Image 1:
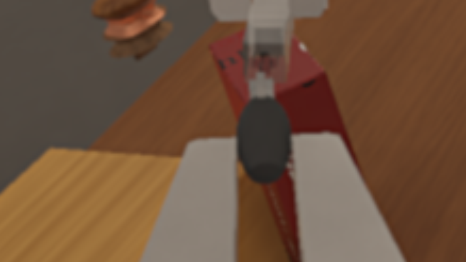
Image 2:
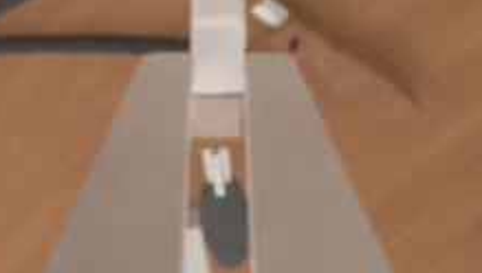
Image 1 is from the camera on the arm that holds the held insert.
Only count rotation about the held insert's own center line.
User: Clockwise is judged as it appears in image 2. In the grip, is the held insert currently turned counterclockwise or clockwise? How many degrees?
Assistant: Clockwise, 2.9°
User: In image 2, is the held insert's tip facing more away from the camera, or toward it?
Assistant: Toward
